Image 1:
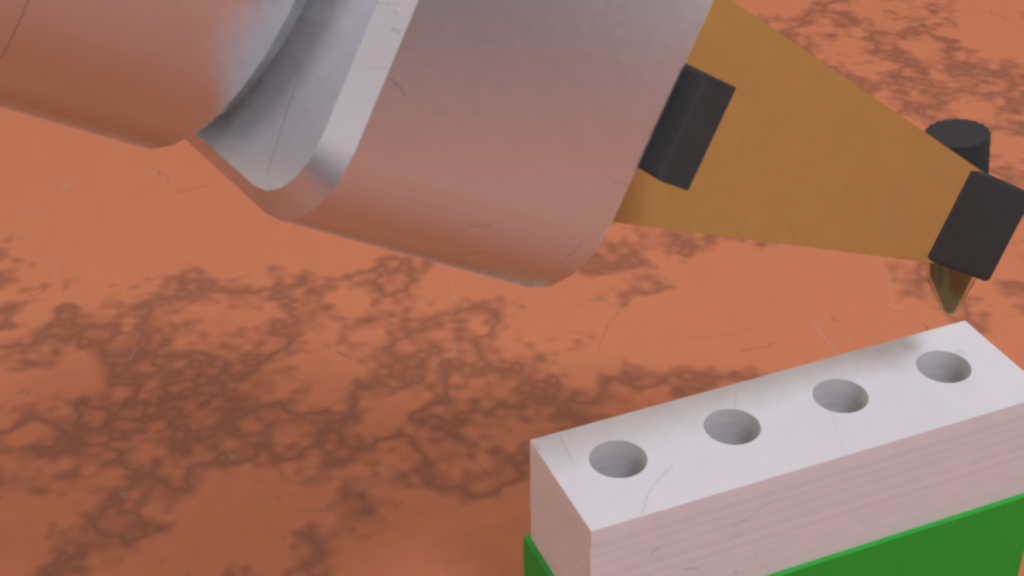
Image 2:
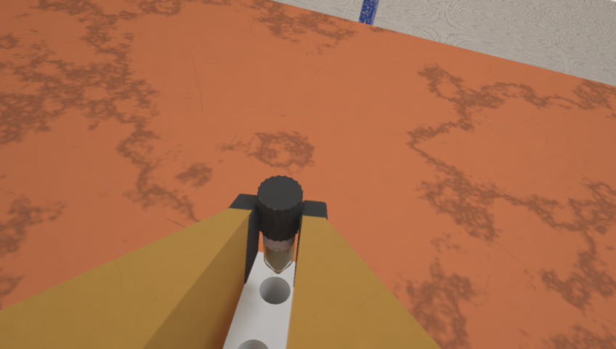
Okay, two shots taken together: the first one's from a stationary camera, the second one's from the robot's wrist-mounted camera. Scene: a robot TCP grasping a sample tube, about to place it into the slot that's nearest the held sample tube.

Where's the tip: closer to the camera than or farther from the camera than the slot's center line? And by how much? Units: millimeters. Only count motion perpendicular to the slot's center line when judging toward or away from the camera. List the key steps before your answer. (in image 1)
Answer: Image 1: tip at (949, 313), slot at (943, 366)
Image 2: tip at (278, 270), slot at (275, 290)
Let g be the gap along the axis, d the offset away from image 1's camera, and s the offset to the right in image 1
s ≈ -0.7 mm
In image 1 it looks 11.2 mm out along the axis: 0.82 g + 0.58 d = 11.2
In image 2 it looks -0.1 mm across the axis (right is positive): -0.66 d + 0.75 s = -0.1
Solving: g = 14.1 mm, d = -0.6 mm
So: Closer, 0.6 mm
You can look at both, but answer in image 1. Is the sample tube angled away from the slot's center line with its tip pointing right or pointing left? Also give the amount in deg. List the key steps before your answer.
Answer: Tip at (949, 313)
30 mm back along its center line: (954, 188)
If it were straight, that would be at (971, 189)
The difference has a component of 16.3 px left
At about 5.19 px/mm, that's 16.3 / 5.19 = 3.1 mm
Its upper end leans asin(3.1 / 30) = 6° that way, so its tip points right
So: Right, 6°
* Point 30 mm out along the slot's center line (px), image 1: (964, 248)
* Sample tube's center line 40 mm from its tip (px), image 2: (280, 197)
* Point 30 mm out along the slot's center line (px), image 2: (283, 241)
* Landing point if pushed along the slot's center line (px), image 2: (274, 292)
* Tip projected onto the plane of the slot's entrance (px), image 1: (940, 367)
